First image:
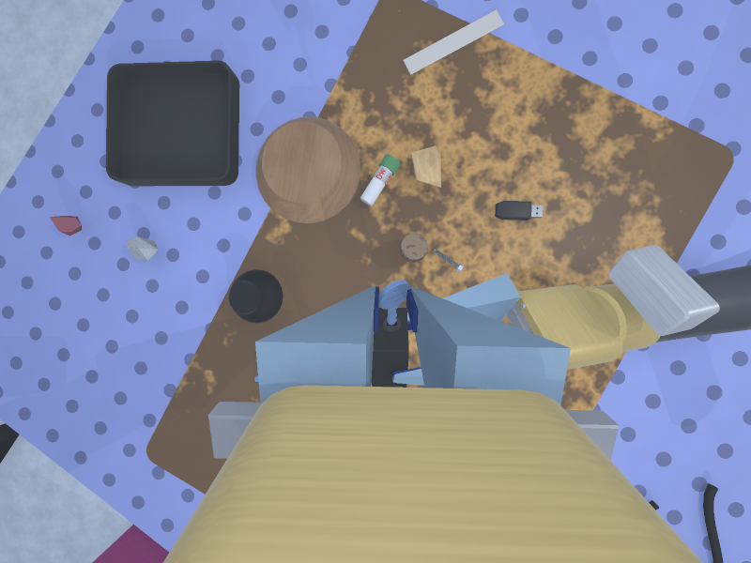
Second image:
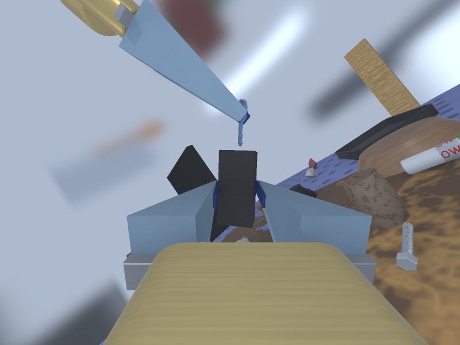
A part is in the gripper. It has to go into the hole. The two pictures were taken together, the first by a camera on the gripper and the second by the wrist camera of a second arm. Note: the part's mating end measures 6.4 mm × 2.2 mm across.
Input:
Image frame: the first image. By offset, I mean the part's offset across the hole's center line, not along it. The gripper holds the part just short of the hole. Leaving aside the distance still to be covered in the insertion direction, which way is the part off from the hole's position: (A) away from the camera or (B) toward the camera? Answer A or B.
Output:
B

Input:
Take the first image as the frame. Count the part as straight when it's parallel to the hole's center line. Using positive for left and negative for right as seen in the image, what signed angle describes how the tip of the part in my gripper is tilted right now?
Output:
3°

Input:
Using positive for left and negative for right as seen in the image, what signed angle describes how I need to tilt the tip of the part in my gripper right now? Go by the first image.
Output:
-3°

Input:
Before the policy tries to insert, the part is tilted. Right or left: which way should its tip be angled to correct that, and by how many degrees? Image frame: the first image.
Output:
Right, 3 degrees

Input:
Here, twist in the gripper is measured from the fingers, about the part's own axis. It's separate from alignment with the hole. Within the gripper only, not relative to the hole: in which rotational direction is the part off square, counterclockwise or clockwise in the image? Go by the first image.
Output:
Counterclockwise

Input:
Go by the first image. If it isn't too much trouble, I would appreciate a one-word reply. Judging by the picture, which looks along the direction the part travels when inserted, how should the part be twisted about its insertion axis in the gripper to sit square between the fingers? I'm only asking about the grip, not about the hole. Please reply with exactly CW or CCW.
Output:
CW

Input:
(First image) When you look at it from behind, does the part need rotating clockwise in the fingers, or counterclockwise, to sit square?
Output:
clockwise

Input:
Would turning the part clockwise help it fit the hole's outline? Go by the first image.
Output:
Yes.
